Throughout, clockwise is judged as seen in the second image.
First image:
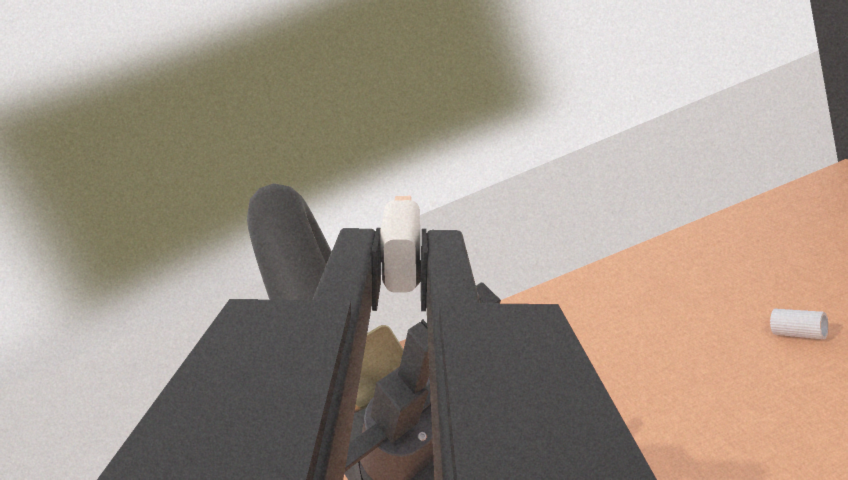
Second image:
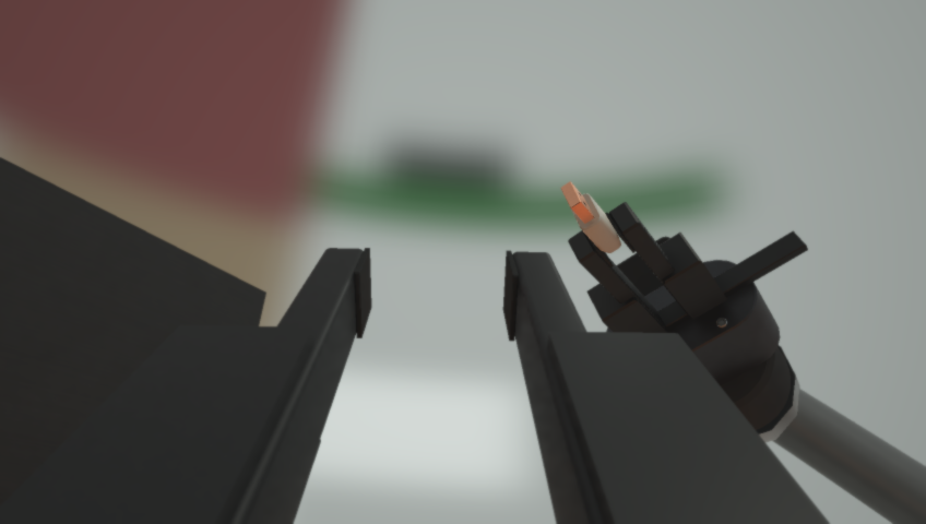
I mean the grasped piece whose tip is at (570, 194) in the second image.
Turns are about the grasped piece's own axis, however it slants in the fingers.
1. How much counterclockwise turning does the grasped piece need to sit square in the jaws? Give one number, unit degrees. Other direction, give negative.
2
